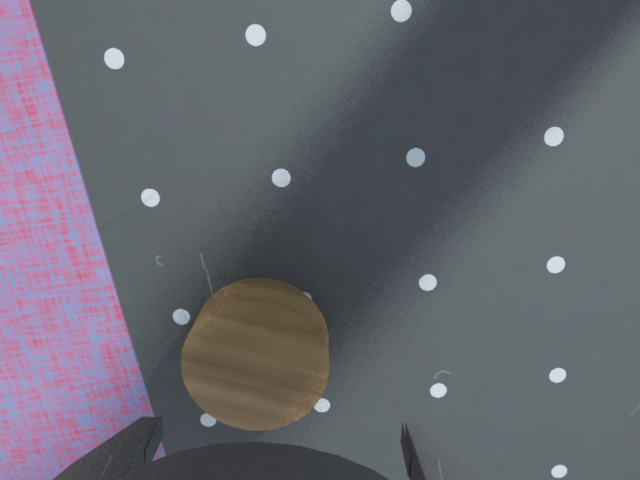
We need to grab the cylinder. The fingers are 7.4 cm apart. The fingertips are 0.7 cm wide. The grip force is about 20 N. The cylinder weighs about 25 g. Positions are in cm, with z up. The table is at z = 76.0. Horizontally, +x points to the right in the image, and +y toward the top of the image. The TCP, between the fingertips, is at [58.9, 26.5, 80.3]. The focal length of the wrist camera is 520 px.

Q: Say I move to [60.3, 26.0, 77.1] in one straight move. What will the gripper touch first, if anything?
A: The cylinder

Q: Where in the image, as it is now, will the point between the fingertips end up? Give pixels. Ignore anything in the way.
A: [325, 383]
